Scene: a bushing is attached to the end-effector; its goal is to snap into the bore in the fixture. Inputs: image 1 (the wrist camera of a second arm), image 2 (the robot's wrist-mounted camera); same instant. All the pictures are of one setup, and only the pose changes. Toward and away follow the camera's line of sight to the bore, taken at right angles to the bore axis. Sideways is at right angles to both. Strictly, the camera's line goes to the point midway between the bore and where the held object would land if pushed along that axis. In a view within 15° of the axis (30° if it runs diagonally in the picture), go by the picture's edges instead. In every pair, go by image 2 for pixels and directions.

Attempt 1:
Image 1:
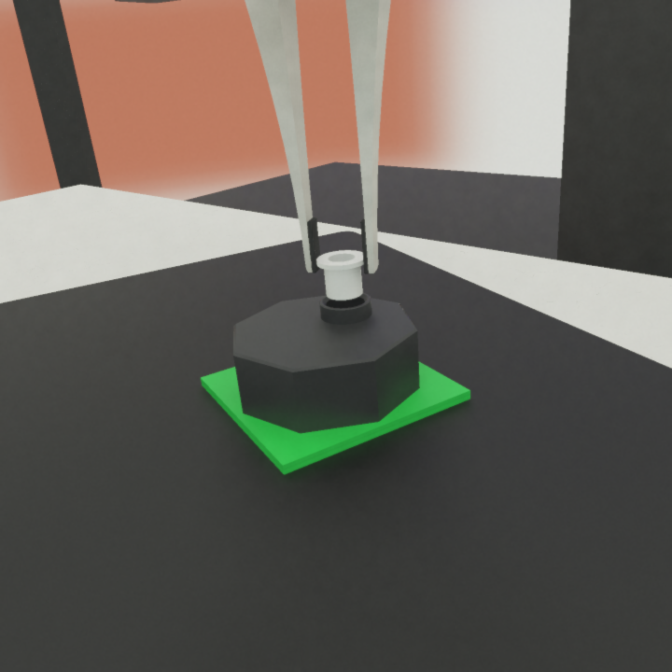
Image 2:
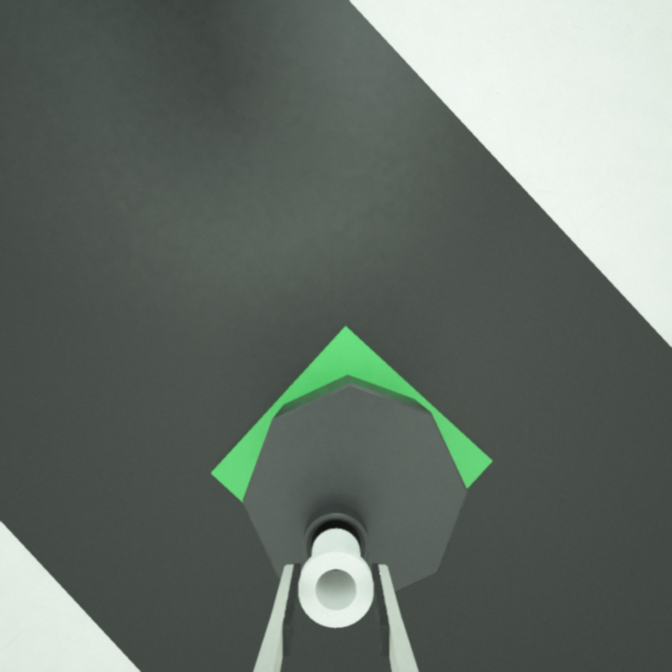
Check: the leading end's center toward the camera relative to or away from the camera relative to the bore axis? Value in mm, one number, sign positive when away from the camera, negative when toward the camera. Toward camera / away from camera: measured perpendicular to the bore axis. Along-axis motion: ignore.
0
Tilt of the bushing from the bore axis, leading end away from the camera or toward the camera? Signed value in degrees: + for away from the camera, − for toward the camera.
0
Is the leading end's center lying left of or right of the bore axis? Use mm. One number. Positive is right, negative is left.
0
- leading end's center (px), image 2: [336, 552]
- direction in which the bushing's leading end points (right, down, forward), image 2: [0.00, 0.00, 1.00]

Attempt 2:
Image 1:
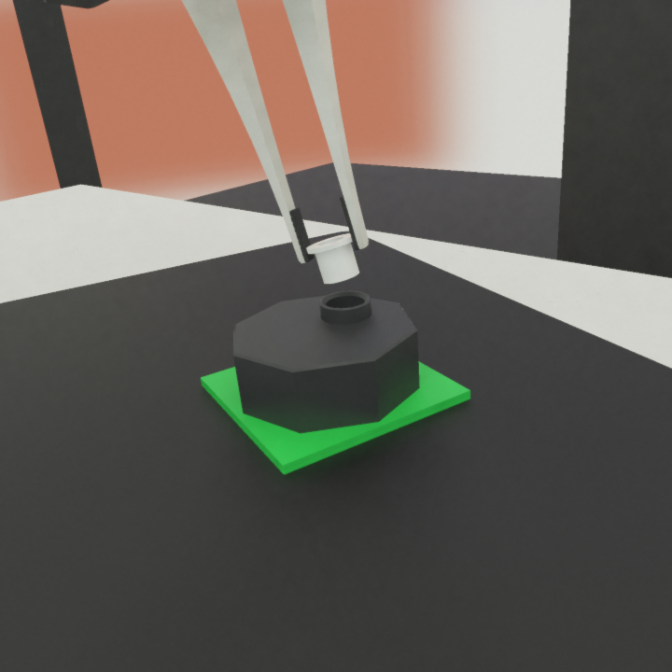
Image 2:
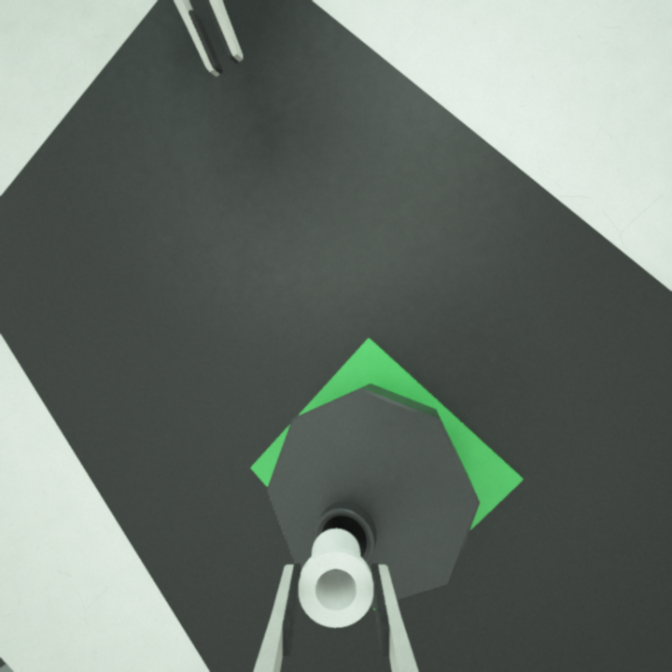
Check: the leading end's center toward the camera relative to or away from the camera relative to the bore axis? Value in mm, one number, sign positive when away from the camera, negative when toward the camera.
-2
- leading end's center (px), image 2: [336, 552]
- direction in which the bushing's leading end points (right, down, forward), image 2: [0.00, 0.00, 1.00]

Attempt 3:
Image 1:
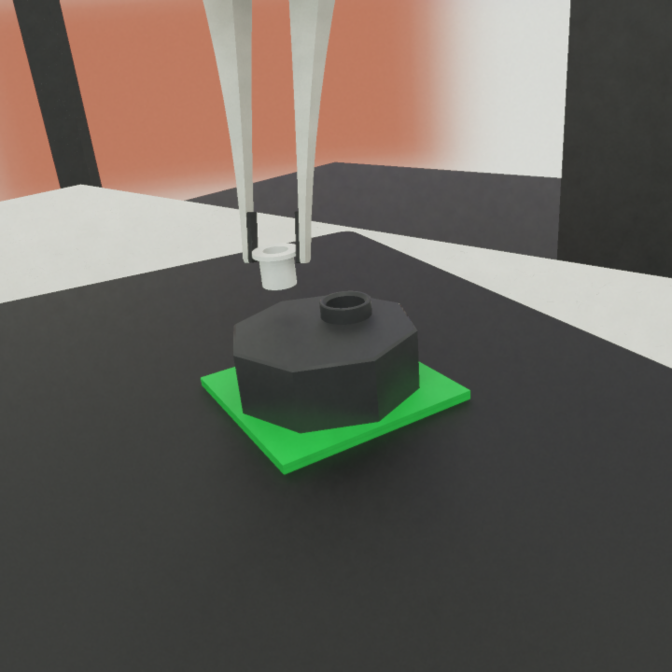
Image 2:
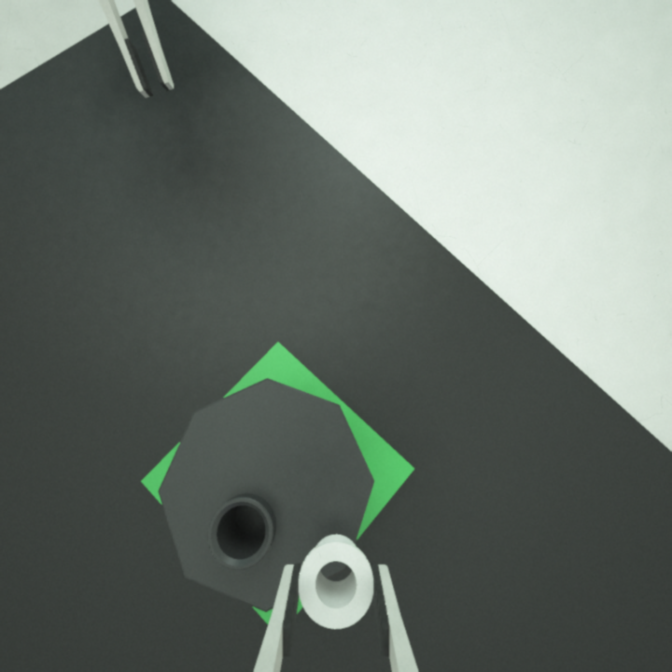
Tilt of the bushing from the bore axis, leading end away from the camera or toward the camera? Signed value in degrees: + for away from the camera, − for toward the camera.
0
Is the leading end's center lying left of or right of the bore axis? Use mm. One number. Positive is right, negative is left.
34
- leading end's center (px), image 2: [336, 561]
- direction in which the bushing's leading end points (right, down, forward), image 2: [0.00, 0.24, 0.97]
